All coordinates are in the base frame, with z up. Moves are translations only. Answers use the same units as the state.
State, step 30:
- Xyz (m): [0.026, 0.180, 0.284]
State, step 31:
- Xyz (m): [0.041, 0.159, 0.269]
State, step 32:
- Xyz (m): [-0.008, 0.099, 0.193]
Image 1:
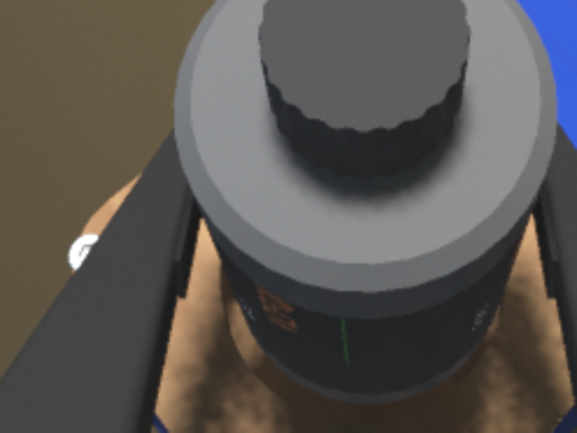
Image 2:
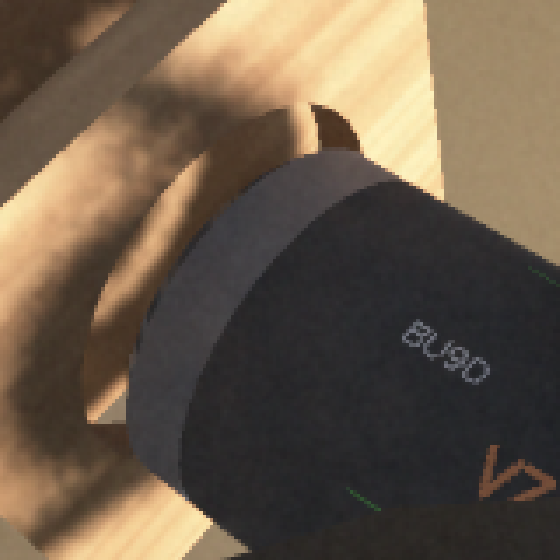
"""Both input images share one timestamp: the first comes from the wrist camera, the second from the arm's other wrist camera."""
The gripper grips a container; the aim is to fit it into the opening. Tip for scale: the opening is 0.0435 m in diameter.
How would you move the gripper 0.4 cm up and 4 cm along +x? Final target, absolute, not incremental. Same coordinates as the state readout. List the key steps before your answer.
Now at [-0.008, 0.099, 0.193]
Move by [0.040, 0.000, 0.004]
x: -0.008 + 0.040 = 0.032
y: 0.099 + 0.000 = 0.099
z: 0.193 + 0.004 = 0.197
=> [0.032, 0.099, 0.197]
